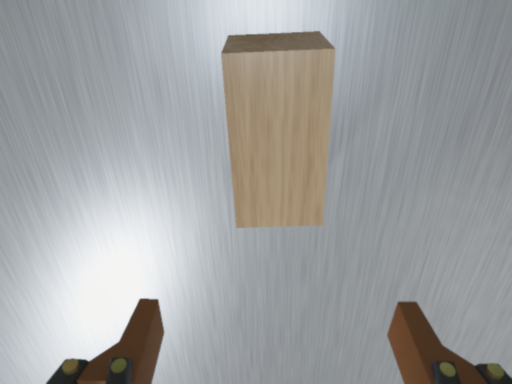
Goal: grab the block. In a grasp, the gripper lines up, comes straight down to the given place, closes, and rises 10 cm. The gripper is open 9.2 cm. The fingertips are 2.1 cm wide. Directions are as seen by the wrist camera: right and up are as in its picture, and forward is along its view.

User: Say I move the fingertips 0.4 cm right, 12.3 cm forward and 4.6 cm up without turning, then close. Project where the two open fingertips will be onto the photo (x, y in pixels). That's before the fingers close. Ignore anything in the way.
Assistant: [211, 196] and [336, 198]

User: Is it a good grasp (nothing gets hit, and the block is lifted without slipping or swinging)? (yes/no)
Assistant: yes
